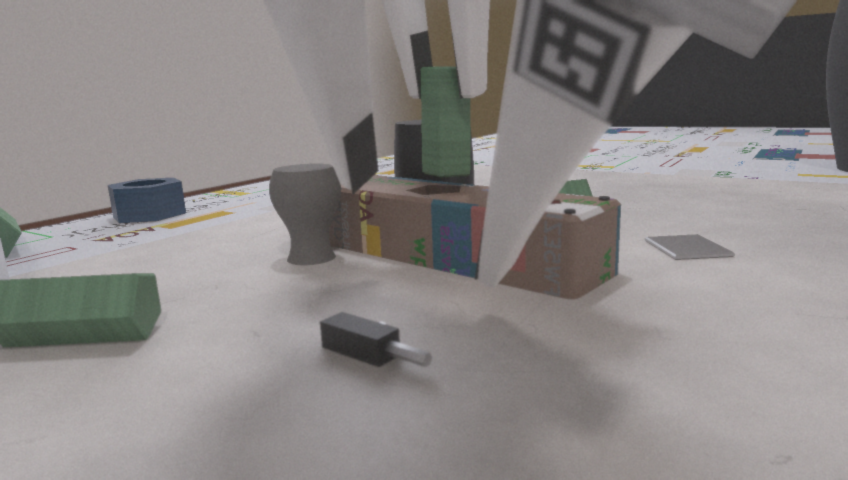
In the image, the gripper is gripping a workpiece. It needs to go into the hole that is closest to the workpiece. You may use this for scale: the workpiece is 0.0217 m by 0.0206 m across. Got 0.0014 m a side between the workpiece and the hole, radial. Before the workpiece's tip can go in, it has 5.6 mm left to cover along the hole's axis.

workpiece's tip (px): x=448, y=173
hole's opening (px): x=435, y=189
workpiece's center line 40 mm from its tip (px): x=448, y=78
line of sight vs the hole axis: 80.0°
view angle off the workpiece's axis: 80.2°
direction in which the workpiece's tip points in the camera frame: [0.02, 0.96, 0.28]
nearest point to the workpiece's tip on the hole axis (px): x=434, y=176
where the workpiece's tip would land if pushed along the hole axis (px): x=448, y=186

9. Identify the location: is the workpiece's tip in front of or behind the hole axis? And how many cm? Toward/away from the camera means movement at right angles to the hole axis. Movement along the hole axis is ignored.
Hard to tell from this view: somewhere between 0.00 cm and 1.10 cm behind. I'd look again from closer, or from another side.

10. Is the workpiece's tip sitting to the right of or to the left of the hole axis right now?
right

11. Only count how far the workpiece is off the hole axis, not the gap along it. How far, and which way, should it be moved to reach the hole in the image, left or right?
5.9 mm left

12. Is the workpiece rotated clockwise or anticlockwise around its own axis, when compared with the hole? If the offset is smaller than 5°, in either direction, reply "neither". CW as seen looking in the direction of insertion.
neither

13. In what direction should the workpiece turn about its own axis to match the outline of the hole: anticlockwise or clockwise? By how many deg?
clockwise, 3.1°
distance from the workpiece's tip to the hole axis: 0.95 cm
